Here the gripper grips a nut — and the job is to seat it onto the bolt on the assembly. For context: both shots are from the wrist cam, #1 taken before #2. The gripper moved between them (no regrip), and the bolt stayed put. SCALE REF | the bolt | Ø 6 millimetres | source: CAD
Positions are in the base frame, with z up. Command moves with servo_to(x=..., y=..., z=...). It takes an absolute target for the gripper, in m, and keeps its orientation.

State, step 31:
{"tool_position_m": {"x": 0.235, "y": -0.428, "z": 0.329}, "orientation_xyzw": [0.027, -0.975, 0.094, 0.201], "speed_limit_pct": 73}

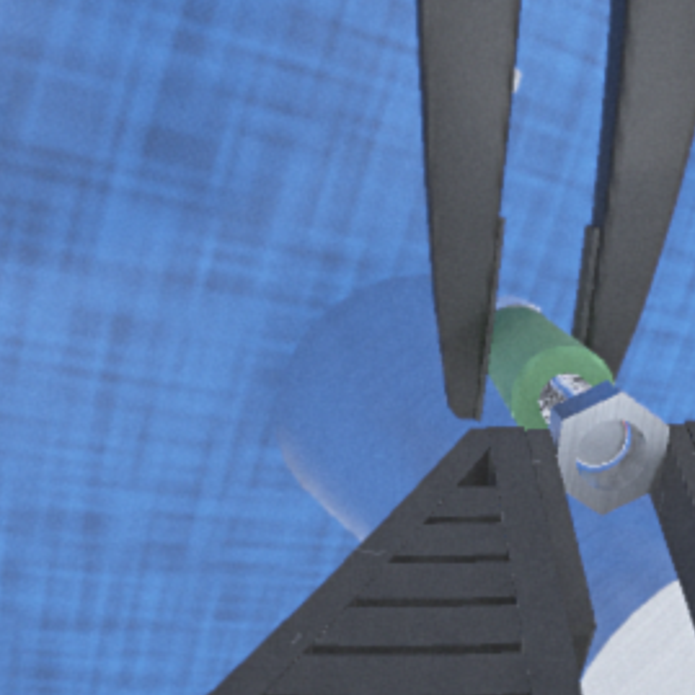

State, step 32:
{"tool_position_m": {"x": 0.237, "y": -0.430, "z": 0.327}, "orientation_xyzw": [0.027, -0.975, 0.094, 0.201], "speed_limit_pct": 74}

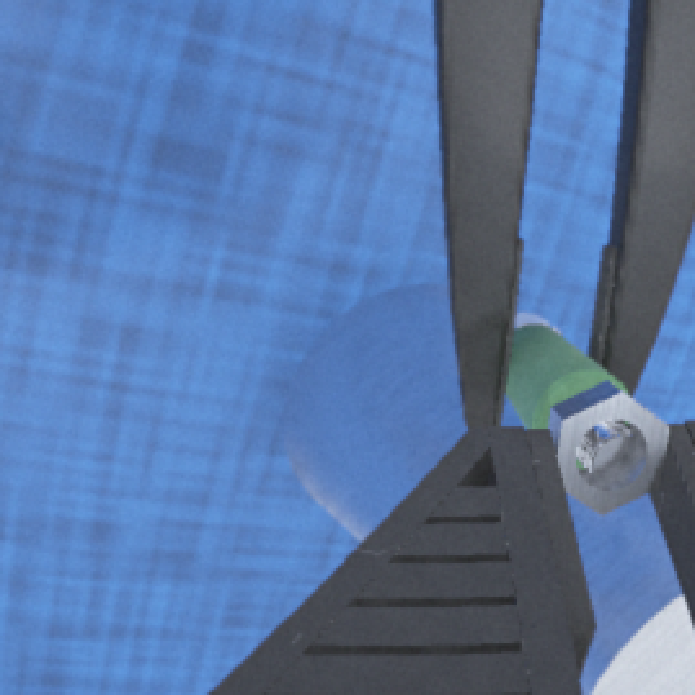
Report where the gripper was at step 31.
{"x": 0.235, "y": -0.428, "z": 0.329}
